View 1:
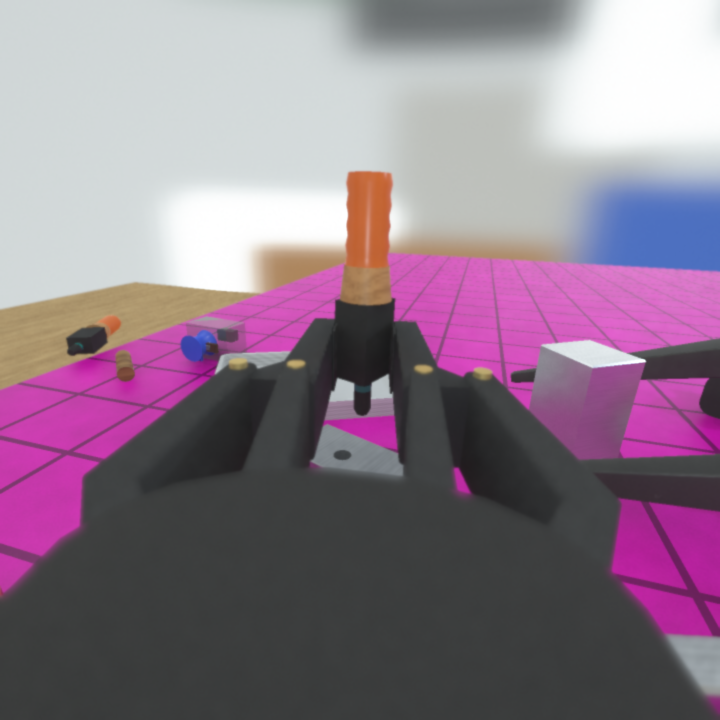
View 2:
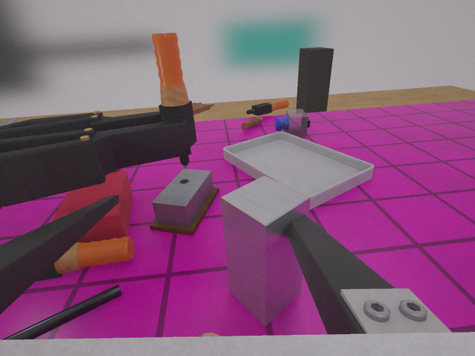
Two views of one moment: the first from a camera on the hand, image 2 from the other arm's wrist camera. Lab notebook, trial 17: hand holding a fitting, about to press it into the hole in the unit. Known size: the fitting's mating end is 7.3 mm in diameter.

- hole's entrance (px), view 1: (342, 455)
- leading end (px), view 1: (361, 413)
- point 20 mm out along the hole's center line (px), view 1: (343, 413)
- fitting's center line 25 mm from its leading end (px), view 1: (363, 357)
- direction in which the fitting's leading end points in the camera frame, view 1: [-0.03, 0.94, 0.35]
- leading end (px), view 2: (185, 164)
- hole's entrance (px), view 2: (184, 181)
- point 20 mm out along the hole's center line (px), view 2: (180, 160)
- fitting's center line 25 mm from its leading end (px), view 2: (180, 134)
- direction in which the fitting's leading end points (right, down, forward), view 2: [0.05, 0.87, 0.49]
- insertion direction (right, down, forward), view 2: [0.05, 0.87, 0.49]
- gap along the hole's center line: 19 mm
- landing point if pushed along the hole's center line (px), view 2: (188, 185)
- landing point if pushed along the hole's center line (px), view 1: (360, 452)

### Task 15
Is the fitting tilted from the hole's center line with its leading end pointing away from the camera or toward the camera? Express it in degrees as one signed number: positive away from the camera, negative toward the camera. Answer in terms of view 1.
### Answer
0.0

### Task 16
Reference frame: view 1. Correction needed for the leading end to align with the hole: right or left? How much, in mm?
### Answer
left, 8 mm

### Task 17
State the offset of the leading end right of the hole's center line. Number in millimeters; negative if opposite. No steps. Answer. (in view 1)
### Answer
8

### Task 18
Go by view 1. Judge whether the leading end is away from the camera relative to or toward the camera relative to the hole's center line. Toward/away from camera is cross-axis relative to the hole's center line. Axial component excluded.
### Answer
away

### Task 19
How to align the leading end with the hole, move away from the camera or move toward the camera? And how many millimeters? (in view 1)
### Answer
toward, 2 mm

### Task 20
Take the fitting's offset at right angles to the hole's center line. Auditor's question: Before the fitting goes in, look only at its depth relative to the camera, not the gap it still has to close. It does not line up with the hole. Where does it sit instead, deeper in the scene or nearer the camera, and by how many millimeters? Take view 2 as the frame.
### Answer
Nearer the camera, 8 mm

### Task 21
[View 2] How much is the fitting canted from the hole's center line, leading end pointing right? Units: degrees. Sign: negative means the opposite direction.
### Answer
0.0
